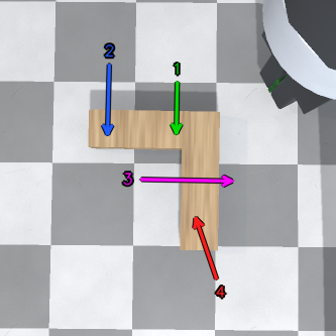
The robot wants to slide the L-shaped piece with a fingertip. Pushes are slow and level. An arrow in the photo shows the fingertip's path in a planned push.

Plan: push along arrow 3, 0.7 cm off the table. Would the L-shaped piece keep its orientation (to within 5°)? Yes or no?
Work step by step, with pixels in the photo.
The push goes from (141, 179) to (231, 181).
In the photo, it goes mostly right.
The center of mass is at (174, 160).
The push's line passes below the center of mass.
Pushing right, below the center of mass, turns it counterclockwise.
Answer: No
